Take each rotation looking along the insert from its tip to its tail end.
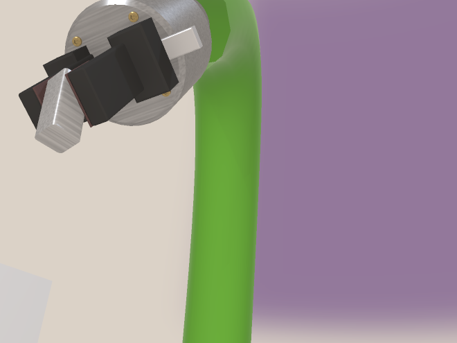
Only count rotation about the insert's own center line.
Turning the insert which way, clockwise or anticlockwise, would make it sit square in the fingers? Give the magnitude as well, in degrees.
clockwise, 14 deg
